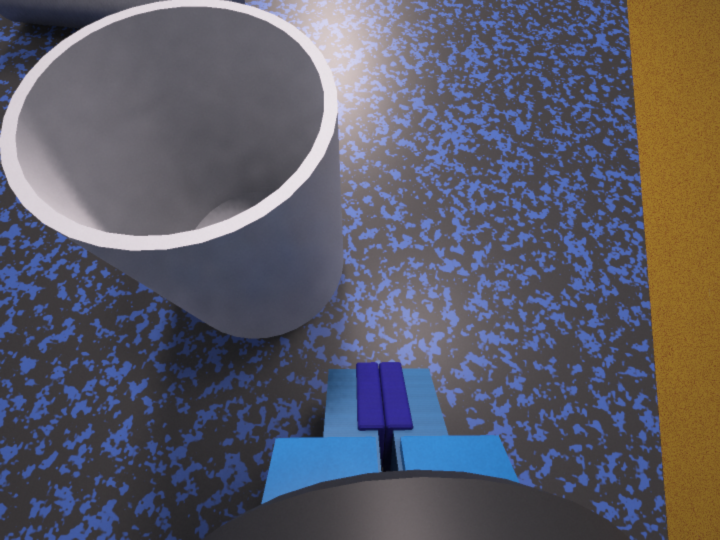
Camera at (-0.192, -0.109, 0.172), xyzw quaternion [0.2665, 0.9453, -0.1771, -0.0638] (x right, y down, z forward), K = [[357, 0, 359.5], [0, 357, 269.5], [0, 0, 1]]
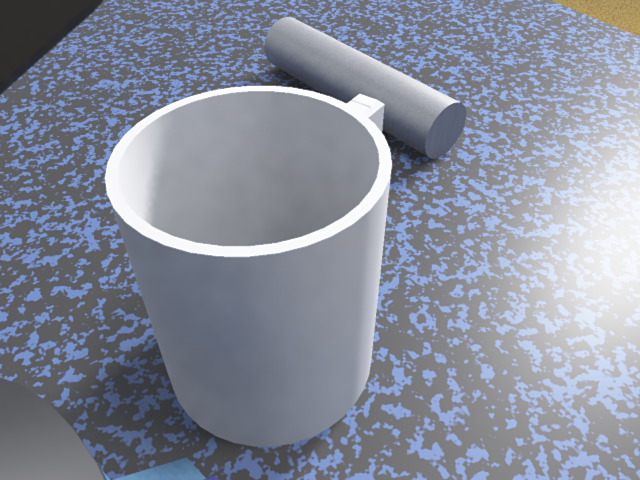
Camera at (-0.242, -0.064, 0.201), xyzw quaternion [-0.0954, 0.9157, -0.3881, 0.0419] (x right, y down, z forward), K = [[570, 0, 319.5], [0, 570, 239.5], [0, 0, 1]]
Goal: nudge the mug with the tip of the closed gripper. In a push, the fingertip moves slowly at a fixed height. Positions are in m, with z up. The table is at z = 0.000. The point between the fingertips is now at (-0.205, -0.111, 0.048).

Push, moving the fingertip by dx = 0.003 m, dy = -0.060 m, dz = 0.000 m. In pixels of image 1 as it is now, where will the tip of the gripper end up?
(286, 248)

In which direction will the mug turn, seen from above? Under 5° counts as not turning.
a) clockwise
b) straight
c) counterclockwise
b

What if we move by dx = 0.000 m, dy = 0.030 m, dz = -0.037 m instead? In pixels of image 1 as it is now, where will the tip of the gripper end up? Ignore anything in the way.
(411, 457)

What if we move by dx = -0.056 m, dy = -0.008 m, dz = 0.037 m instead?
(542, 237)

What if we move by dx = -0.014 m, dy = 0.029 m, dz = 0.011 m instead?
(475, 446)
